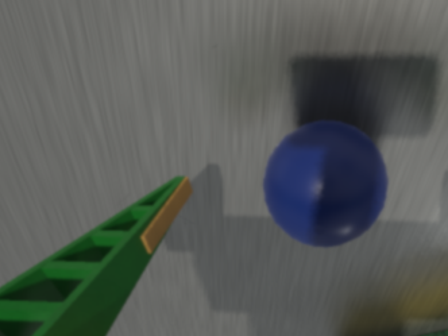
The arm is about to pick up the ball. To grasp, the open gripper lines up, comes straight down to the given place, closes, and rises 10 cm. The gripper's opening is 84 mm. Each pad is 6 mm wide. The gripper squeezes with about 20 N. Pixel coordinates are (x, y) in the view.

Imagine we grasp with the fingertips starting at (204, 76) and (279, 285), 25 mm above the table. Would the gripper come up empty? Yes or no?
Yes
